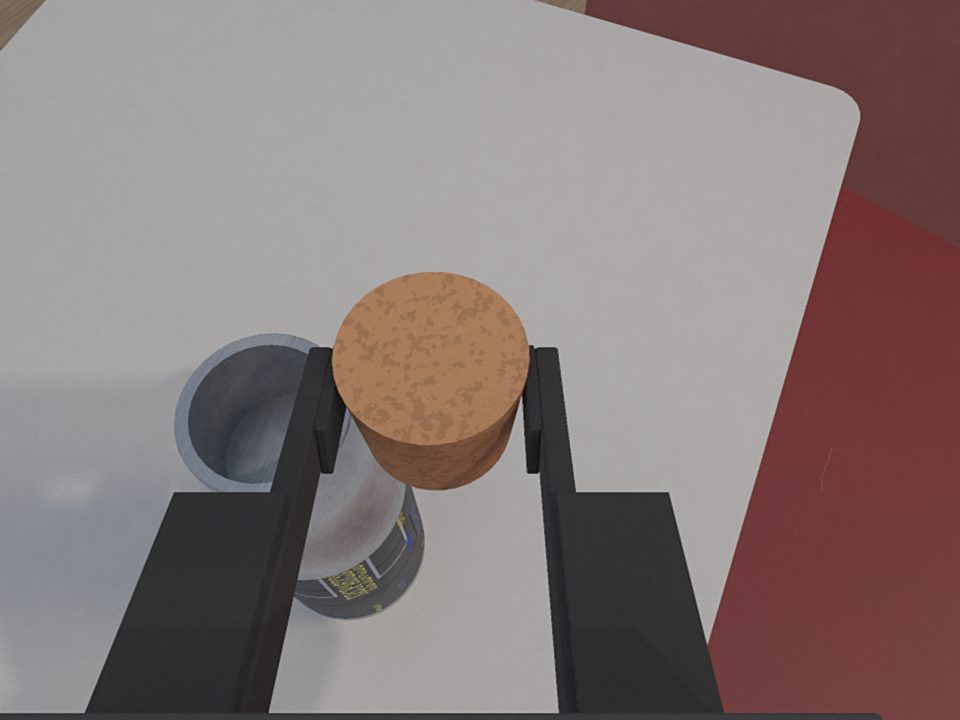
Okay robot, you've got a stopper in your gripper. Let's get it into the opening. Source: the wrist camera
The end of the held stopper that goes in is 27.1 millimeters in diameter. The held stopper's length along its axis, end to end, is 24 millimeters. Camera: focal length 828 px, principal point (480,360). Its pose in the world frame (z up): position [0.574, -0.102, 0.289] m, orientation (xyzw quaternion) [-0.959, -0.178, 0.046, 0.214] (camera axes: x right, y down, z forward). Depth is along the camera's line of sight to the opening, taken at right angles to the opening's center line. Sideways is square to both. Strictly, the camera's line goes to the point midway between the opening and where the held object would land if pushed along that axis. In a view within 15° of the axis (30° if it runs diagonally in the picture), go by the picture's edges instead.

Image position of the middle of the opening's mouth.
(262,411)
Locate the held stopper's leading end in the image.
(438,420)
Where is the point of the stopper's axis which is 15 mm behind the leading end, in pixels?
(434,381)
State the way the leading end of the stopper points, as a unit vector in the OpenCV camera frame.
[0.00, 0.47, 0.88]
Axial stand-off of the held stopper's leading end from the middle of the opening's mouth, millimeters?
9.0 mm
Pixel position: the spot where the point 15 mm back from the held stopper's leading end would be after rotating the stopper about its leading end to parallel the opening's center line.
(432,385)
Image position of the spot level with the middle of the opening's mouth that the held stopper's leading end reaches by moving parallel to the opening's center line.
(441,438)
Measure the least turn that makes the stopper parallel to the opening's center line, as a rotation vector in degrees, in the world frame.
[3, 0, 0]
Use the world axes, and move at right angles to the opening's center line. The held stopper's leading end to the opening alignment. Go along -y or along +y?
-y
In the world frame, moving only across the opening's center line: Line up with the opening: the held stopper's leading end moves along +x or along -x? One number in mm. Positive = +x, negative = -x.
-32.8
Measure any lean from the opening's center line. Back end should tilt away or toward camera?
toward
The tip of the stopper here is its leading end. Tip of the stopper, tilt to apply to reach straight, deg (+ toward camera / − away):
-2°
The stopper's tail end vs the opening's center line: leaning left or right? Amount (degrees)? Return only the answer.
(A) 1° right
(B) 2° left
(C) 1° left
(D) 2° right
D
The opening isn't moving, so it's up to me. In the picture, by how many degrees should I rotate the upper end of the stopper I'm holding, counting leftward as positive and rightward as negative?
2°
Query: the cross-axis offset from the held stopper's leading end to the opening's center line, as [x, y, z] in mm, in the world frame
[-32.8, -6.9, 0.0]
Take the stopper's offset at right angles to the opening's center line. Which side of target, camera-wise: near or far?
Near.
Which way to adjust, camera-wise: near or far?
Far.
